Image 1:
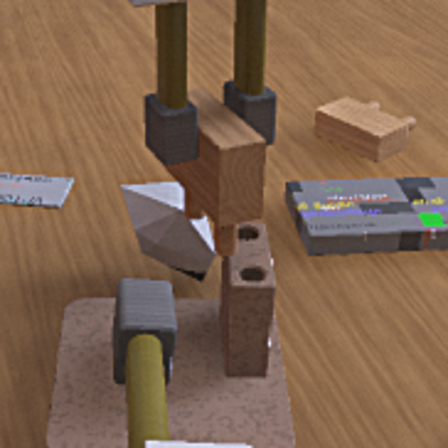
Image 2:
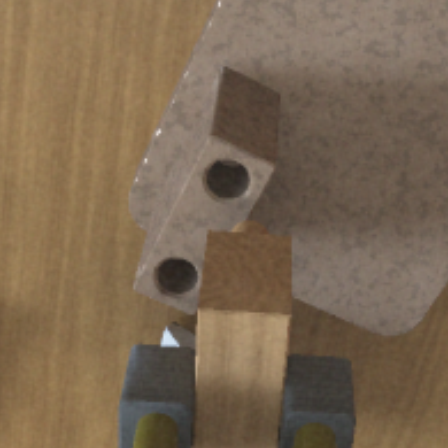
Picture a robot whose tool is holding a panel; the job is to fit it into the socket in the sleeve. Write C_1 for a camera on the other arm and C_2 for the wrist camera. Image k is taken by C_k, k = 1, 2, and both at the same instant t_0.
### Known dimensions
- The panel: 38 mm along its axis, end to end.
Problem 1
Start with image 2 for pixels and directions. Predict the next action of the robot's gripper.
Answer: Turn the panel 22 deg clockwise, as seen from its back end. Move the panel 9 mm left and 9 mm to the near side. Then push it straight in.
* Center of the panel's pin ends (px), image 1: (209, 233)
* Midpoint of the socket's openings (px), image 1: (249, 252)
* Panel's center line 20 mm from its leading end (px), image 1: (210, 173)
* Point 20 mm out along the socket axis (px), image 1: (253, 192)
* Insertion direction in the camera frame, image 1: [0.03, 0.82, 0.57]
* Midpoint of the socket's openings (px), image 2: (201, 230)
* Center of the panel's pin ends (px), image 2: (246, 288)
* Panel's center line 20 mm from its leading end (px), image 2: (242, 351)
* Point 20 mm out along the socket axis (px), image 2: (191, 289)
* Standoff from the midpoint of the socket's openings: 3 mm
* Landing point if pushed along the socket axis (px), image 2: (247, 280)
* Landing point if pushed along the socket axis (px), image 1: (209, 242)
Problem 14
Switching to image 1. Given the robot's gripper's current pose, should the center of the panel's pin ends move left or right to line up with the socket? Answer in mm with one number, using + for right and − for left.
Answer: 12
